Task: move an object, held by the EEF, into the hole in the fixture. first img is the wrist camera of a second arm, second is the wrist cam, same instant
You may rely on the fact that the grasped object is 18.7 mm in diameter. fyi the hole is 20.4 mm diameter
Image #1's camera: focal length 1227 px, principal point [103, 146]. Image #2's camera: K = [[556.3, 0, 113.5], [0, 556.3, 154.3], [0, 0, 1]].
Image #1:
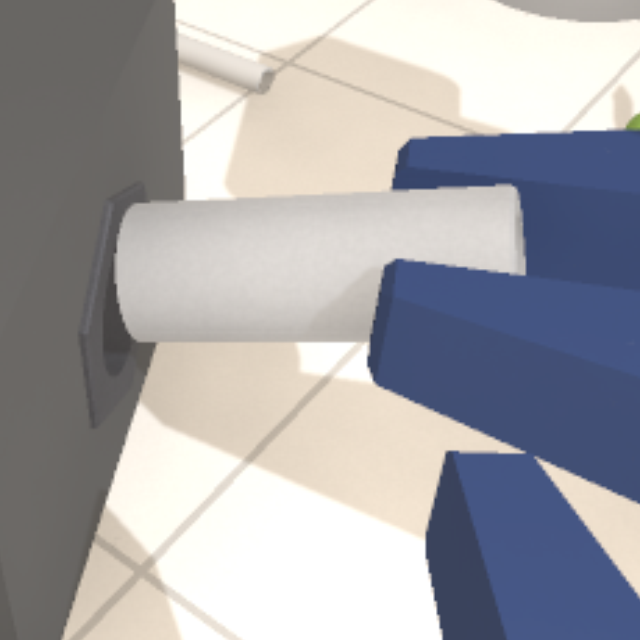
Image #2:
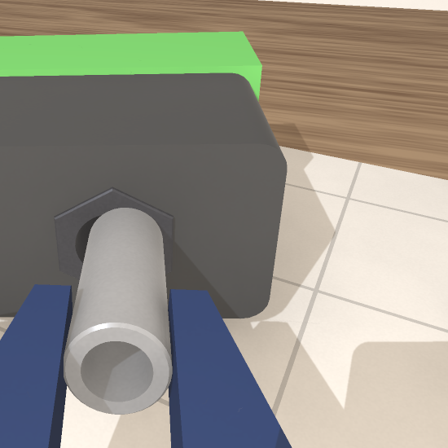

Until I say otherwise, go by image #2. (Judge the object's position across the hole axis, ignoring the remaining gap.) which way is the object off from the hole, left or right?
right
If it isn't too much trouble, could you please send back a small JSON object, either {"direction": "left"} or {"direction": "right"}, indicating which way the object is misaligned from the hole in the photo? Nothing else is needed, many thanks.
{"direction": "right"}
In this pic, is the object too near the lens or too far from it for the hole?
Too near
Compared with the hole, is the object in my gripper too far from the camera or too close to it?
It's too close to the camera.
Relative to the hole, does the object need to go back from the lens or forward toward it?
Back from the lens, 3.1 mm.
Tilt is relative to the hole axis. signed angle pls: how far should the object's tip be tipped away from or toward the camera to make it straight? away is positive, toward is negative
-11.1°
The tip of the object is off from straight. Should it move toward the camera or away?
toward
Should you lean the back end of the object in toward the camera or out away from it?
away
